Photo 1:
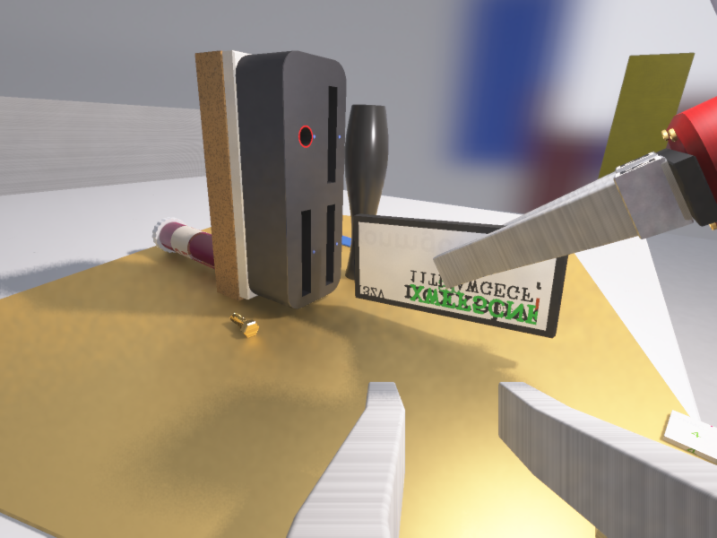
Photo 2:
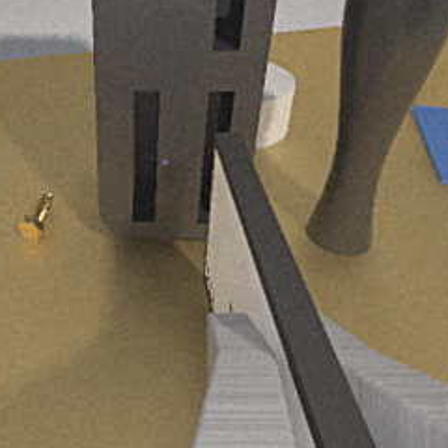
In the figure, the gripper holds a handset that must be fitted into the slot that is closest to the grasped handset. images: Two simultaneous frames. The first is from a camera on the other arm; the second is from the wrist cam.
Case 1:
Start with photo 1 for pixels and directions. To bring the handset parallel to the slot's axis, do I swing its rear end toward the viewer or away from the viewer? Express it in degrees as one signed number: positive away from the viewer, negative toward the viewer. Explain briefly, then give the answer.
If it were straight, the handset would be seen about 58° from end-on
It's seen about 60° from end-on
Its rear end leans 60 - 58 = 2° away from the viewer, so its tip points toward the viewer
=> -2

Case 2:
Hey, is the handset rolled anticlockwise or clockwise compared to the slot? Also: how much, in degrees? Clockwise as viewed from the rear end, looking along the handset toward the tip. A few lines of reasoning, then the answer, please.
Across its tip, its midline runs from [355, 216] to [356, 293]
Matched to the slot, that would run from [355, 216] to [356, 293]
So it's rolled about 0°
=> 0°
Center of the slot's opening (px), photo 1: [330, 246]
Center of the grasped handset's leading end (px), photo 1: [356, 256]
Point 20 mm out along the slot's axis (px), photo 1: [353, 251]
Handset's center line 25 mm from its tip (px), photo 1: [388, 261]
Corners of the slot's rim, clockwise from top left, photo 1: [327, 205], [335, 204], [333, 282], [325, 285]
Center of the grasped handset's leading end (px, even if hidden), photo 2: [219, 206]
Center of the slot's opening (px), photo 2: [214, 162]
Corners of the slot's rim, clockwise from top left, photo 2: [208, 91], [235, 91], [219, 224], [197, 223]
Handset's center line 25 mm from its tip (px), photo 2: [233, 253]
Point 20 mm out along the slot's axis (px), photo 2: [219, 195]
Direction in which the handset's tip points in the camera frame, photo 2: [-0.02, -0.48, 0.88]
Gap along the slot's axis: 22.6 mm
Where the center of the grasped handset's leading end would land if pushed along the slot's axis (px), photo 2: [213, 169]
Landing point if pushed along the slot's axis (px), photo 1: [330, 249]

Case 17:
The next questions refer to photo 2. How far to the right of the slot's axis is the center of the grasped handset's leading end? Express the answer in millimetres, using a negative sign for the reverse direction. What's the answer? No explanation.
-0.7

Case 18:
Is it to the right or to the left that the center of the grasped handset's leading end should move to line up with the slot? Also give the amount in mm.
0.7 mm right
